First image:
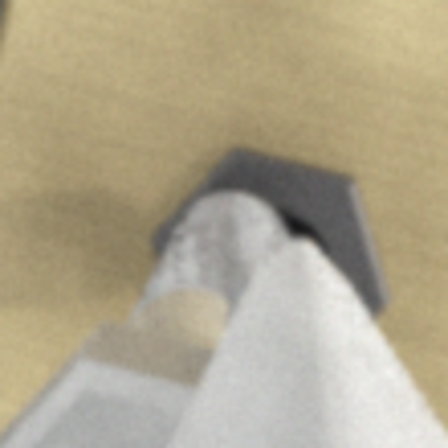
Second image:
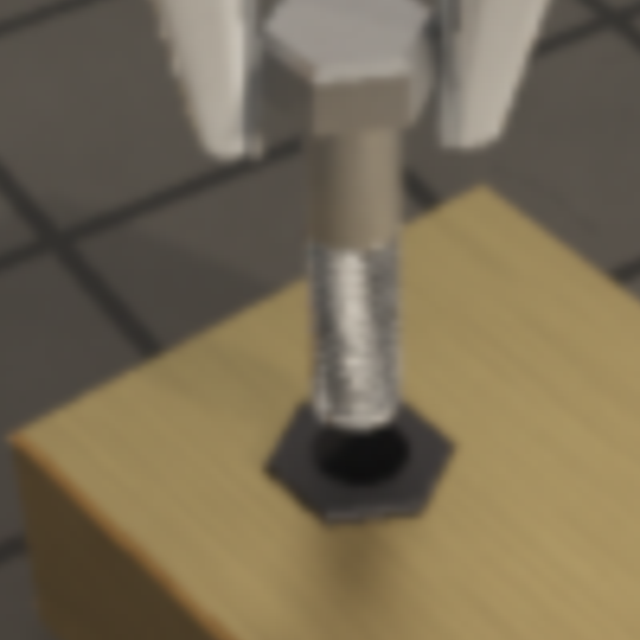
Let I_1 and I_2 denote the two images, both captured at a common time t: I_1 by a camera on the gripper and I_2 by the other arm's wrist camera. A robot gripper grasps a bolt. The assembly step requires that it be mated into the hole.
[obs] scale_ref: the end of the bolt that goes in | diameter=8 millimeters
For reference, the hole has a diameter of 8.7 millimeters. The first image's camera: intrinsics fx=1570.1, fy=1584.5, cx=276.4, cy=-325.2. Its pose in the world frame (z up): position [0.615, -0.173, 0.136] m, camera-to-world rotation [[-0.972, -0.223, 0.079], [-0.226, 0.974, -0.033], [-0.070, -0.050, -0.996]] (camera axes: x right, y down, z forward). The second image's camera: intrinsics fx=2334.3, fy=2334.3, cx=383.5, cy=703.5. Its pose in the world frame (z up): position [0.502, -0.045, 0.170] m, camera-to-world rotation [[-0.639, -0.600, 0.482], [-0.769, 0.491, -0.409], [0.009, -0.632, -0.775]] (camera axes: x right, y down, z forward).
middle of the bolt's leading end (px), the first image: (231, 250)
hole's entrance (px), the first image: (269, 273)
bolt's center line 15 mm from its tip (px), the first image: (200, 333)
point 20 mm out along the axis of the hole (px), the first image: (242, 391)
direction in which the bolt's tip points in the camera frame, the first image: [0.09, 0.05, 1.00]
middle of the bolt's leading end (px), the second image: (356, 398)
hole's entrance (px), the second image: (360, 450)
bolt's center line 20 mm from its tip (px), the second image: (352, 214)
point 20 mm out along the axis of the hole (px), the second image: (360, 272)
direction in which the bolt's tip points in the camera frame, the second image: [0.01, 0.64, 0.77]
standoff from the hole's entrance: 3.0 mm
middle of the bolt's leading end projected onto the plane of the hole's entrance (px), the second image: (356, 424)
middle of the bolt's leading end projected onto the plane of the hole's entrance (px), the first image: (235, 236)
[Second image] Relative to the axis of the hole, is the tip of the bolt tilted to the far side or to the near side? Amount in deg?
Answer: 0 deg
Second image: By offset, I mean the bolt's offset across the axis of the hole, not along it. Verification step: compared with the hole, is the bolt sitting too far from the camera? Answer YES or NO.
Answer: YES
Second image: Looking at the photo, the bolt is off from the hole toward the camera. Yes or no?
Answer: No
